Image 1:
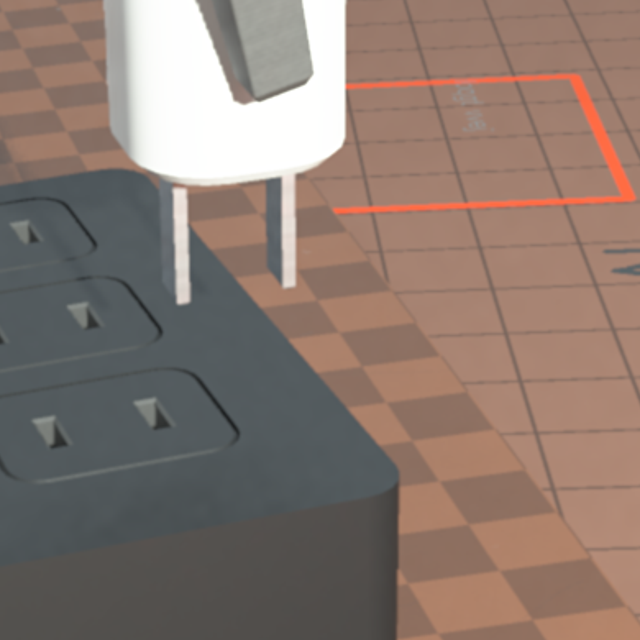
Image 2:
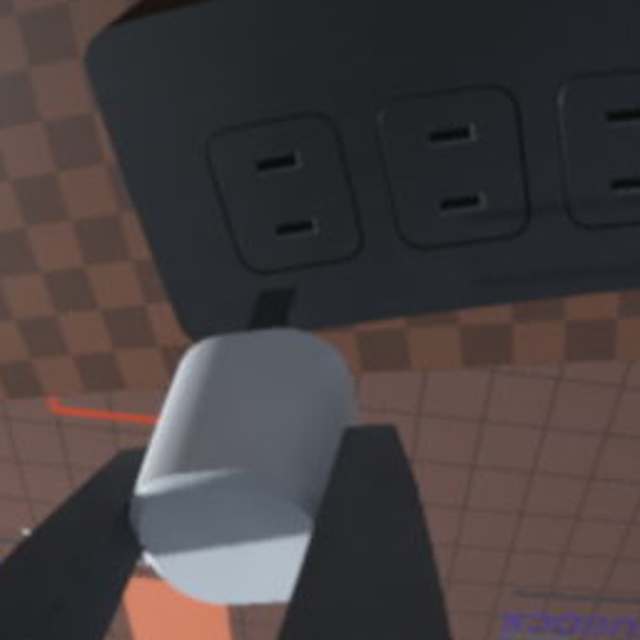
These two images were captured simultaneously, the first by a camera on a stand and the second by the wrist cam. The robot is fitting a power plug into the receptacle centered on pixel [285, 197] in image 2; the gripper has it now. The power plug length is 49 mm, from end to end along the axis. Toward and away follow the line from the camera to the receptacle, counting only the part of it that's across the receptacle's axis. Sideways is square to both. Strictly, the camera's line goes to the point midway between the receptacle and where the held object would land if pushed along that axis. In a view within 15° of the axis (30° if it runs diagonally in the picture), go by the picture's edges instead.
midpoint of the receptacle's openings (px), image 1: (103, 423)
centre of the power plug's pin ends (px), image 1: (228, 287)
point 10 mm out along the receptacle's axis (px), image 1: (100, 347)
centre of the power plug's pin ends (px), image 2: (288, 323)
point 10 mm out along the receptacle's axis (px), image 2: (275, 224)
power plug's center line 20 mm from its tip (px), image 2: (268, 400)
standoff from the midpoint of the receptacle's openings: 15.5 mm
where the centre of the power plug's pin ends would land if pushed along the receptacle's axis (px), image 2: (301, 274)
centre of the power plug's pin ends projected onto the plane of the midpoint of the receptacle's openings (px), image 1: (231, 404)

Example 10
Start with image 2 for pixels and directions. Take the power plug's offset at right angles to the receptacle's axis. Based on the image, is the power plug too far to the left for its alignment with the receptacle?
No

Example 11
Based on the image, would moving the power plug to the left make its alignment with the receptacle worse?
No

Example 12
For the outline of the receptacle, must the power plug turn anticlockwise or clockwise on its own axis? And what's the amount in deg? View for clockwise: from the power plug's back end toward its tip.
3° anticlockwise

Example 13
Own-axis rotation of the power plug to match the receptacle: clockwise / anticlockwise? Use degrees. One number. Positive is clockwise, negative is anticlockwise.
-3

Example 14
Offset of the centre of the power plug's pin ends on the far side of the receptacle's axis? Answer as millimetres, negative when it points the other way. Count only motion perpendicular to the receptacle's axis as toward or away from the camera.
14.0
